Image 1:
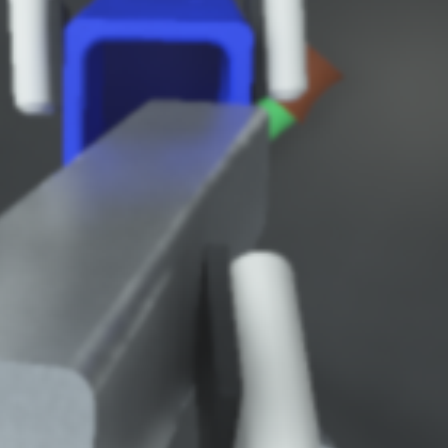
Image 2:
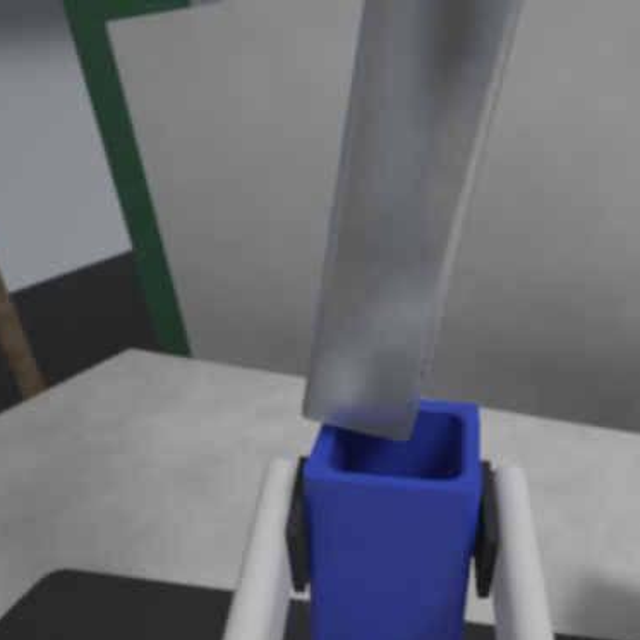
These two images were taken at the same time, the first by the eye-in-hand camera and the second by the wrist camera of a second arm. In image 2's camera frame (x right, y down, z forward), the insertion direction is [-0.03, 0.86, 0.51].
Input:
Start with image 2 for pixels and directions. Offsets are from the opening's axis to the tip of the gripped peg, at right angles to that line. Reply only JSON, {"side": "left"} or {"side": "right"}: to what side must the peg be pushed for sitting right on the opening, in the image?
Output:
{"side": "right"}
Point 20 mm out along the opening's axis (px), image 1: [152, 138]
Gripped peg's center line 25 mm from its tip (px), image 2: [391, 263]
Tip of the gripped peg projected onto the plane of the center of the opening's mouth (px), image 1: [203, 163]
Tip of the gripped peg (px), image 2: [362, 403]
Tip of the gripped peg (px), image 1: [203, 166]
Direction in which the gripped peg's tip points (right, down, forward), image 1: [0.26, -0.20, 0.94]
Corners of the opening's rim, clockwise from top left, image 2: [346, 401], [463, 410], [462, 480], [323, 468]
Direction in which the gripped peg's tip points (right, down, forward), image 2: [-0.20, 0.84, 0.50]
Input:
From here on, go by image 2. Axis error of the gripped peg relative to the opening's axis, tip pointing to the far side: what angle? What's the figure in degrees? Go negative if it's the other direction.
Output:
+0.5
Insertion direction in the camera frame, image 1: [0.10, -0.20, 0.98]
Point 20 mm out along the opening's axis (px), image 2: [403, 322]
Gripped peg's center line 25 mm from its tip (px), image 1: [172, 206]
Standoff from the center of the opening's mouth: 1.8 mm
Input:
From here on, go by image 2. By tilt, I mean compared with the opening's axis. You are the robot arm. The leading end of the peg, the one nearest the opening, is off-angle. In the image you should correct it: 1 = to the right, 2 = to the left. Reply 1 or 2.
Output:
1
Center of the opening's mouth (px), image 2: [399, 437]
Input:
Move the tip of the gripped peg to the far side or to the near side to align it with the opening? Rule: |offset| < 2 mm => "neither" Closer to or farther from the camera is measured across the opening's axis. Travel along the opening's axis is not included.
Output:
Near side
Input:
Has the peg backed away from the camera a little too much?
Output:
Yes
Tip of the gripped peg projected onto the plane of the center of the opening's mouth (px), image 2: [362, 411]
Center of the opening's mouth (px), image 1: [155, 113]
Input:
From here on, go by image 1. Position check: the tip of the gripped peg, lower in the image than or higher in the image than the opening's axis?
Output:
Lower
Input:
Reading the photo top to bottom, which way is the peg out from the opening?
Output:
Toward the bottom
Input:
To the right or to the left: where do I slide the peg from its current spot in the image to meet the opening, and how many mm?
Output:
To the left, 7.0 mm
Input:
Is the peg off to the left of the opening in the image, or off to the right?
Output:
It's off to the right.
